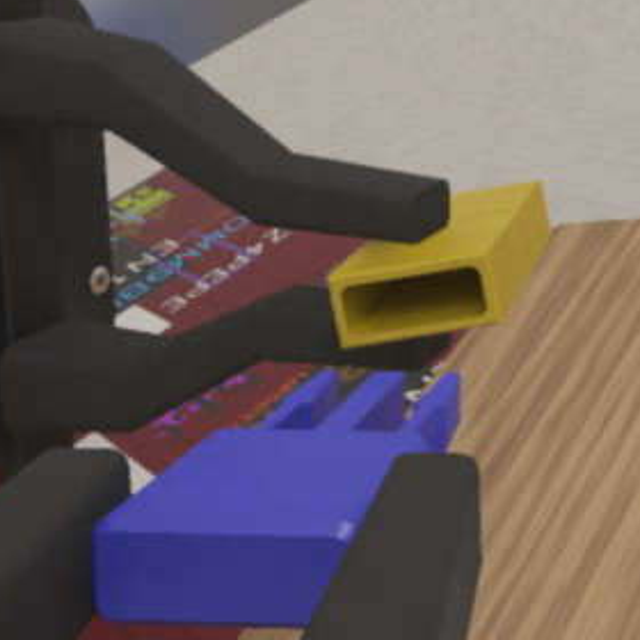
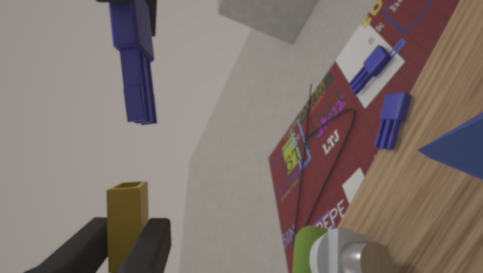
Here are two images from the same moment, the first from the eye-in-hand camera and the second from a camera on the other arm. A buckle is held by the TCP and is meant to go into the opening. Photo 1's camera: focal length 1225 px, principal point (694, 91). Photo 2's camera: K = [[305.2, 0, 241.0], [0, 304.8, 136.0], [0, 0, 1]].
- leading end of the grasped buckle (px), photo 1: (391, 396)
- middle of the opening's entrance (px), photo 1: (413, 301)
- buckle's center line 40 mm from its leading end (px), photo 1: (266, 530)
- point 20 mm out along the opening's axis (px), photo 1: (373, 349)
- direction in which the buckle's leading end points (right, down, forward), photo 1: [0.03, -0.05, 1.00]
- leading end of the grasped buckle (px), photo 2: (143, 122)
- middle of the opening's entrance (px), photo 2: (129, 184)
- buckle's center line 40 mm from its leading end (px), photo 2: (131, 18)
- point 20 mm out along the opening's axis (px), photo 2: (127, 129)
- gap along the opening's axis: 23 mm
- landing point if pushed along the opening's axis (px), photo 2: (145, 183)
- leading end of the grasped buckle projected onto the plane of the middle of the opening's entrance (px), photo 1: (434, 335)
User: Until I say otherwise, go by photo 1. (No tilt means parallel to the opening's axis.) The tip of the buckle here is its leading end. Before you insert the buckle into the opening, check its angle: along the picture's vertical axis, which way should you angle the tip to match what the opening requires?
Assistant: Up
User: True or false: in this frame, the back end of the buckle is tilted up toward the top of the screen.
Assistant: True
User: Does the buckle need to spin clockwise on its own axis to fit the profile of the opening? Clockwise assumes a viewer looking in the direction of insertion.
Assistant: no
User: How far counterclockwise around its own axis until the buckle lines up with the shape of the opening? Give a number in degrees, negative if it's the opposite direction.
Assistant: 10
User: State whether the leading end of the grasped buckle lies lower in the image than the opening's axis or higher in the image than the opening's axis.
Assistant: lower
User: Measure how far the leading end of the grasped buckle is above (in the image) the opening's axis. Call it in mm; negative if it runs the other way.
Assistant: -5
